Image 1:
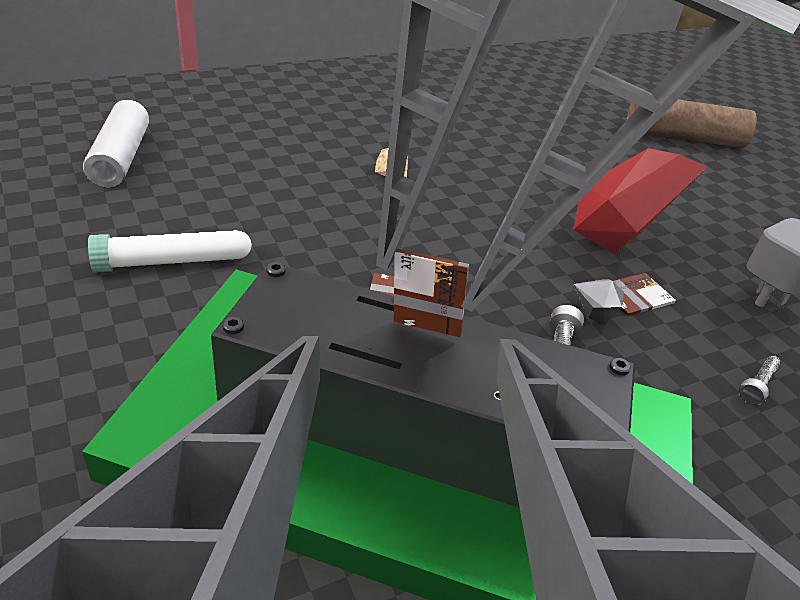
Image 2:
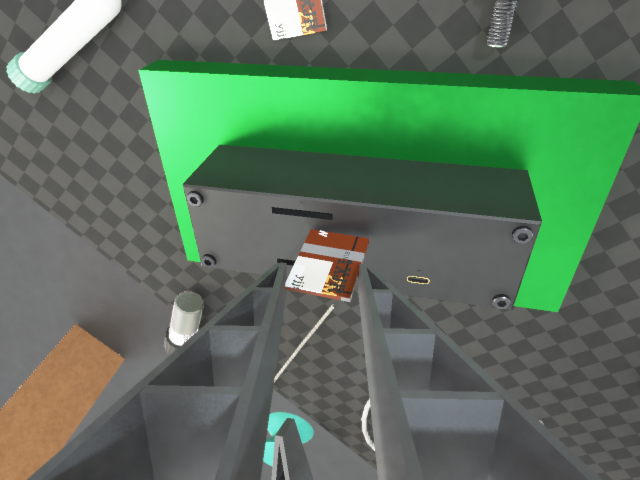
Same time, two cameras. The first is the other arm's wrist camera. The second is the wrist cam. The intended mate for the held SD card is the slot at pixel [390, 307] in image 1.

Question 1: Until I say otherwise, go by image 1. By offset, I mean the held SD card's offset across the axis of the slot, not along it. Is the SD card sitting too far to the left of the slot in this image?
No
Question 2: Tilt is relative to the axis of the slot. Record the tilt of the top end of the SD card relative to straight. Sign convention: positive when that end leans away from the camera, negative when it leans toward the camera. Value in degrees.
-4°
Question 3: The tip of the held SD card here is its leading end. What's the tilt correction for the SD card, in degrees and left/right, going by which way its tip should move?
4° left
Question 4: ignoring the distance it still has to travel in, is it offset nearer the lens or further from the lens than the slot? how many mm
nearer the lens, 10.2 mm
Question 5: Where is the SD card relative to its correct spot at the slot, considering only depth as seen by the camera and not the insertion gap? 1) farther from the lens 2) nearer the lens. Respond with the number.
2
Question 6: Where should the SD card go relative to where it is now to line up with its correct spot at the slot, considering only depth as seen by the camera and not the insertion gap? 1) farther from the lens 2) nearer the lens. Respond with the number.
1
